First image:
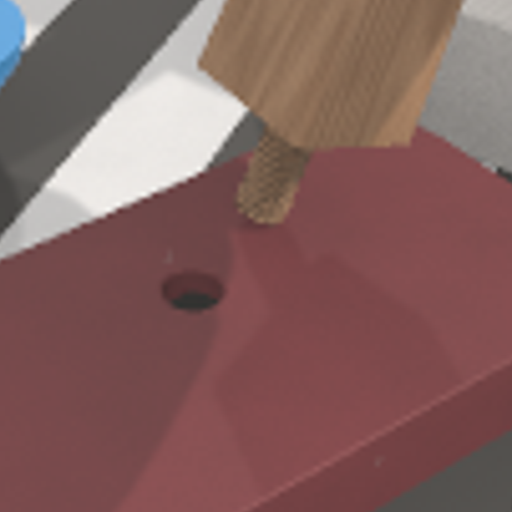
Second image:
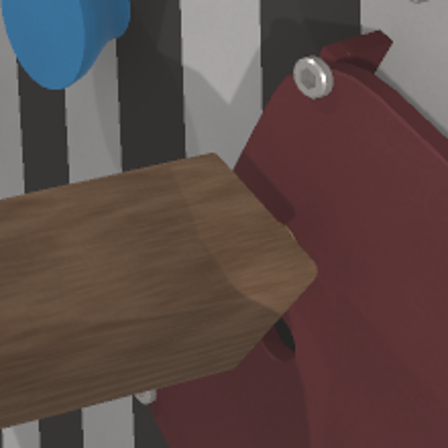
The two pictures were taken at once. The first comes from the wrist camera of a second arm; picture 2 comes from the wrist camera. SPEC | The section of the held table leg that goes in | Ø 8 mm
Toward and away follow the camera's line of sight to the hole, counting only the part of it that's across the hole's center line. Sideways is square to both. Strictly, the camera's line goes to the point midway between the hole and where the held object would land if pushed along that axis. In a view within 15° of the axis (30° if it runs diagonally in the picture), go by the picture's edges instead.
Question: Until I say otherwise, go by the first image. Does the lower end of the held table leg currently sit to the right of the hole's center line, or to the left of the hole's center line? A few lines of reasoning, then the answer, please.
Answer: Tip at [259, 210], hole at [192, 289]
Gap along the axis ≈ 1.5 mm
Pushed straight in, it lands at [258, 218]
Its miss has a component of 63.3 px to the right
Scale that way ≈ 7.03 px/mm
Offset = 63.3 / 7.03 = 9.0 mm
So: right
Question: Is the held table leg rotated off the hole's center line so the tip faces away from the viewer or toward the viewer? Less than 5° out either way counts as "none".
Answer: toward
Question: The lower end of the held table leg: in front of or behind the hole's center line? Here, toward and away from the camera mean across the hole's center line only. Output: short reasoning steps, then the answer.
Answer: The first image: tip at [259, 210], hole at [192, 289]
The second image: tip at [277, 244], hole at [274, 336]
Let g be the gap along the axis, d the offset away from the first image's camera, and s the offset to the right in the first image
s ≈ 9.0 mm
In the first image it looks 11.5 mm out along the axis: 0.77 g + 0.64 d - 0.02 s = 11.5
In the second image it looks -11.9 mm across the axis (down is positive): -0.93 d + 0.38 s = -11.9
Solving: g = 1.5 mm, d = 16.5 mm
So: behind
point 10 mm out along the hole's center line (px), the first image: [193, 231]
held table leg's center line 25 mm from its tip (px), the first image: [322, 57]
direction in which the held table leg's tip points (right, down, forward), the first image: [-0.33, 0.81, 0.48]
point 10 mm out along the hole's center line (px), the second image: [232, 356]
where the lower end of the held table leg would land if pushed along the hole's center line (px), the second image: [283, 242]
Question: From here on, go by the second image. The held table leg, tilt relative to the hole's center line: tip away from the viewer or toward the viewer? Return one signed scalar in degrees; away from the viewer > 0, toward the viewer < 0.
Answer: 21
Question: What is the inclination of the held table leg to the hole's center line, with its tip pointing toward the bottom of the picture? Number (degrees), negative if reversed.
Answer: 4
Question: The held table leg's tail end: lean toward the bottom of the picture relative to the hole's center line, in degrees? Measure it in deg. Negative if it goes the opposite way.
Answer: -4
